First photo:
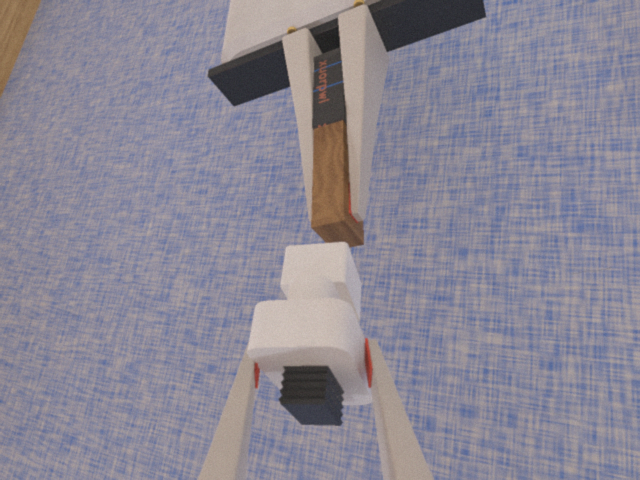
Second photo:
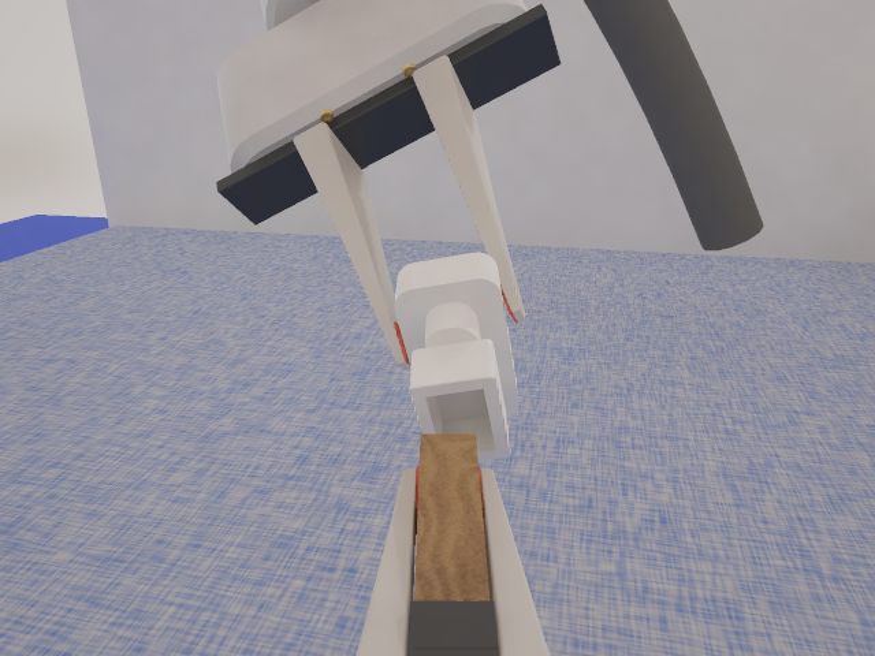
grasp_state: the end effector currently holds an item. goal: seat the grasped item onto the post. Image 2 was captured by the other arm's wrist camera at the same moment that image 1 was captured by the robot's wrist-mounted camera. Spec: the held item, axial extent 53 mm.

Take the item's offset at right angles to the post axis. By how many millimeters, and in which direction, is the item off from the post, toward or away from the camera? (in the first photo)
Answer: 1.4 mm toward the camera
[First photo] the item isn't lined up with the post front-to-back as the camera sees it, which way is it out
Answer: forward, toward the camera
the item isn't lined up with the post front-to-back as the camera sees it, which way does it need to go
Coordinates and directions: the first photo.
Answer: back, away from the camera
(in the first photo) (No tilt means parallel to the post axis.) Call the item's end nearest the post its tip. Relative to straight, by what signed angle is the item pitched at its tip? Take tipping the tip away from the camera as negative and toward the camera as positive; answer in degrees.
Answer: -7°
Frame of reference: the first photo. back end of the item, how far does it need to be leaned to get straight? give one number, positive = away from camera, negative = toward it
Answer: +7°
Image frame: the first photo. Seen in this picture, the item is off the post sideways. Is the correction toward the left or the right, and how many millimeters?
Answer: Toward the right, 4.8 mm
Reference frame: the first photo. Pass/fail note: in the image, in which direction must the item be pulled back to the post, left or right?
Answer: Right
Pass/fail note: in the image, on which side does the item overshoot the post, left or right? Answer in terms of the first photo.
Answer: Left
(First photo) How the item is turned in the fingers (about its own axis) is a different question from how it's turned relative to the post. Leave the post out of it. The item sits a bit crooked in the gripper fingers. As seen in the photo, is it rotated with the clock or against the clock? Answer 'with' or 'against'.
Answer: against
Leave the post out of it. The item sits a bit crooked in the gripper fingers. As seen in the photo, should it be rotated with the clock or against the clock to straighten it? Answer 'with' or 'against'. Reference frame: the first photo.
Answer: with
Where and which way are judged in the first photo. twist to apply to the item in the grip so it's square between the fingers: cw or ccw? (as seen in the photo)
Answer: cw
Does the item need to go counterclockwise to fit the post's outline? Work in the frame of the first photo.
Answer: Yes
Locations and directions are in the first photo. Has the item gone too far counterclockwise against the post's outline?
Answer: No
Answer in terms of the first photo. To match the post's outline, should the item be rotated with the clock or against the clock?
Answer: against
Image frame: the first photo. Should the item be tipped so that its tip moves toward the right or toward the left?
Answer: Its tip should move toward the left.
